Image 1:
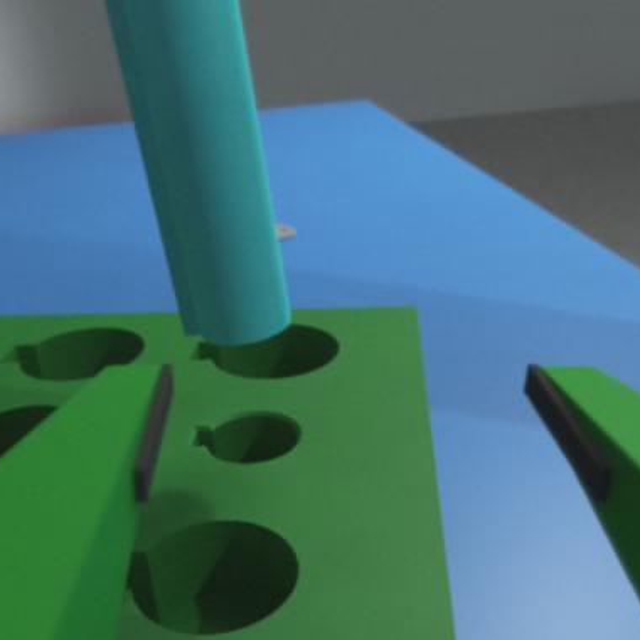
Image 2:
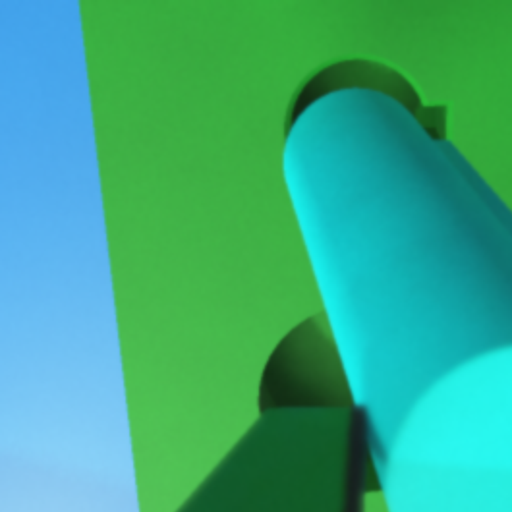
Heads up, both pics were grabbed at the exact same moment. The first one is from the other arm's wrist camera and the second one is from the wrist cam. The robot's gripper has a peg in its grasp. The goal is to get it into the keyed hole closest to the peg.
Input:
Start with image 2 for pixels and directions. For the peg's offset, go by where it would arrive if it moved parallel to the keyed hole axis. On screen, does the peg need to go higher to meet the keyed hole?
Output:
No
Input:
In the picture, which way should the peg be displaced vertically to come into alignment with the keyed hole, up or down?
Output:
Down
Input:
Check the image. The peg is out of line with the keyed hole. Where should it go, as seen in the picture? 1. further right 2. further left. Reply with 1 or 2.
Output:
1
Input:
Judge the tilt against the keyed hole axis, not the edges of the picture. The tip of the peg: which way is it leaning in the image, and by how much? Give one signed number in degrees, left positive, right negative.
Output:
5°
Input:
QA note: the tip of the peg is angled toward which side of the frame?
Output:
Left
